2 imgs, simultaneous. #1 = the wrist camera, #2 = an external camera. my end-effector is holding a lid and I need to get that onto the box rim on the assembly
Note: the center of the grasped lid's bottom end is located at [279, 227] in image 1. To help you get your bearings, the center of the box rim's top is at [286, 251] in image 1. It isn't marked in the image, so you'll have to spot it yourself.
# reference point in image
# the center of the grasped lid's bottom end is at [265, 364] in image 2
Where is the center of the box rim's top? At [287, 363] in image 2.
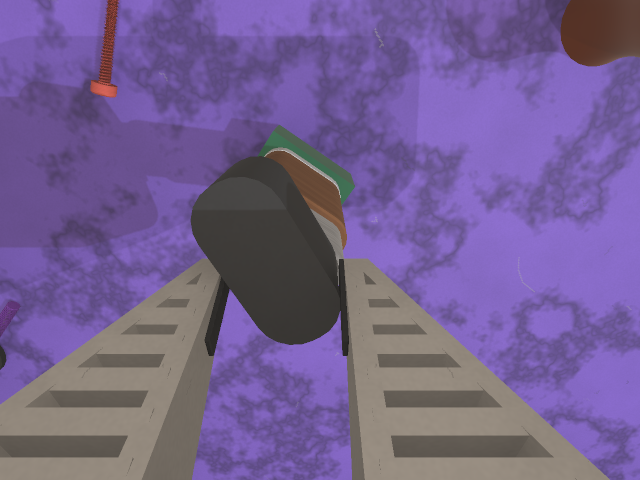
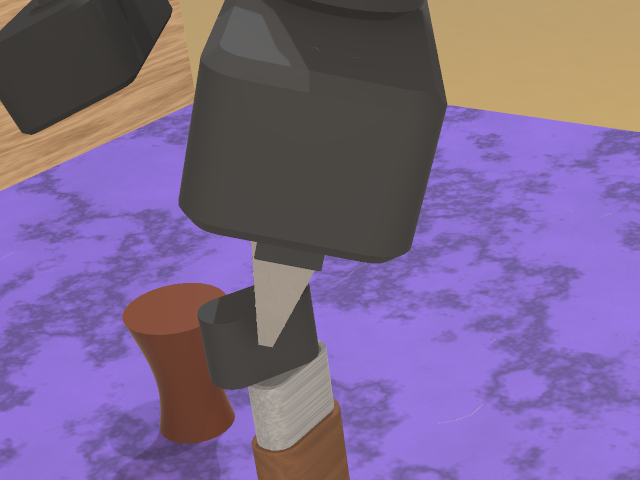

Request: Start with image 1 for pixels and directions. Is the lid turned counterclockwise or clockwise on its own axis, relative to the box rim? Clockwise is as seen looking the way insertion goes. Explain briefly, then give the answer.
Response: Across its leading end, its midline runs from [237, 162] to [316, 286]
Matched to the box rim, that would run from [213, 186] to [340, 266]
So it's rolled about 26° clockwise
=> clockwise
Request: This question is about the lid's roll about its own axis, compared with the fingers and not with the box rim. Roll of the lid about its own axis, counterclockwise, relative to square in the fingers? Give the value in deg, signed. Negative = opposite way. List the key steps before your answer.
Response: Across its leading end, its midline runs from [237, 162] to [316, 286]
Square in the fingers, that would run from [276, 151] to [281, 294]
So it's rolled about 30° counterclockwise
=> 30
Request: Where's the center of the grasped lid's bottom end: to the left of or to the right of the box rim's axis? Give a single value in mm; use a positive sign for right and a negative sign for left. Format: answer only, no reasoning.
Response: -2.8
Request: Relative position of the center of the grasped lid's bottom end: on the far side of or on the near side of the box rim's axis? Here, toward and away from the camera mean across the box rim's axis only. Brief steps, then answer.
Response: Image 1: leading end at [279, 227], box rim at [286, 251]
Image 2: leading end at [265, 364], box rim at [287, 363]
Let g be the gap along the axis, d the offset away from image 1's camera, and s the offset to the right in image 1
s ≈ -2.8 mm
In image 1 it looks -4.8 mm out along the axis: 0.39 g + 0.92 d + 0.04 s = -4.8
In image 2 it looks 0.7 mm out along the axis: 0.86 g - 0.19 d + 0.48 s = 0.7
Solving: g = 1.1 mm, d = -5.6 mm
=> near side
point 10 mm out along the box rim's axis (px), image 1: [283, 270]
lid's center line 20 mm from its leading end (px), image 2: [254, 303]
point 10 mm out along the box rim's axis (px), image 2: [282, 333]
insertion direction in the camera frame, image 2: [0.12, 0.90, 0.42]
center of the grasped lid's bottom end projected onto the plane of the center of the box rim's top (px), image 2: [265, 367]
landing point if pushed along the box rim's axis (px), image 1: [279, 226]
